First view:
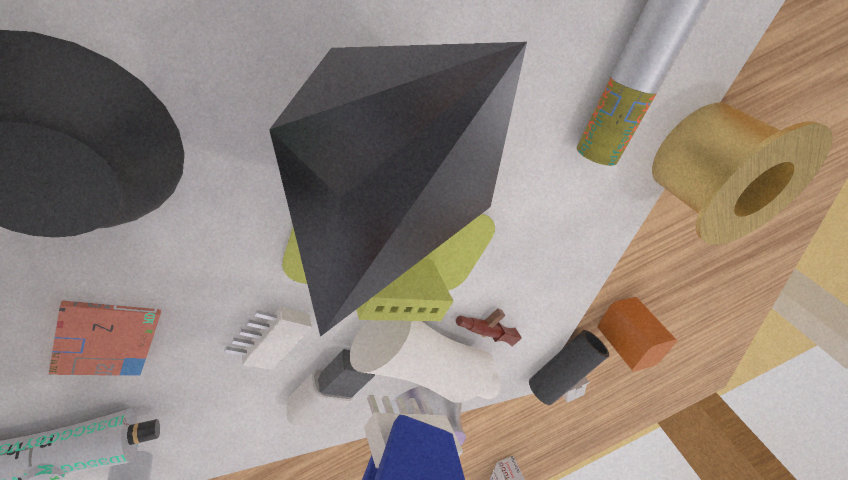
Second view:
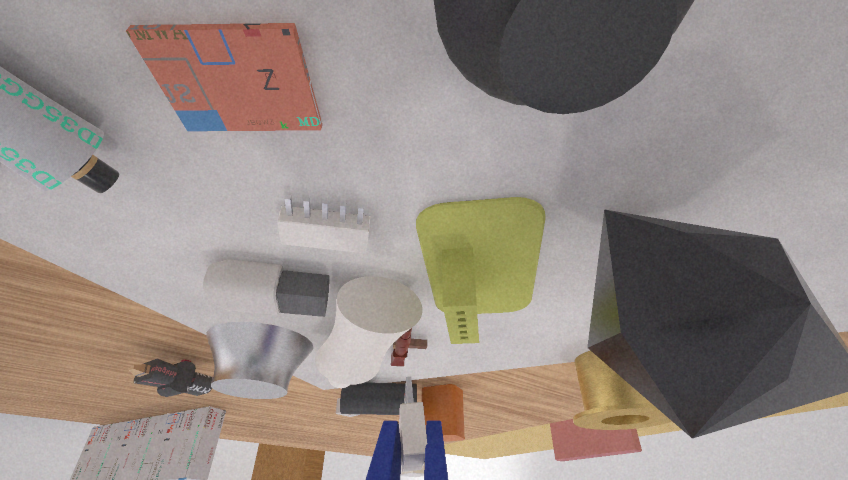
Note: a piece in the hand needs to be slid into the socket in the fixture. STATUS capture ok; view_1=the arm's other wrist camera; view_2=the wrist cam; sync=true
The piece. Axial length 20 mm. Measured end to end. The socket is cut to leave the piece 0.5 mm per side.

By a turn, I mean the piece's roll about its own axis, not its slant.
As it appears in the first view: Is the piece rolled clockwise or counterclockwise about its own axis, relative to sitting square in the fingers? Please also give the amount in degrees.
6° clockwise
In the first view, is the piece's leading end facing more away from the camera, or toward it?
away
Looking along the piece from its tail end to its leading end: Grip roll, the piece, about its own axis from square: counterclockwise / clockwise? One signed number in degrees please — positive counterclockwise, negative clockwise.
-6
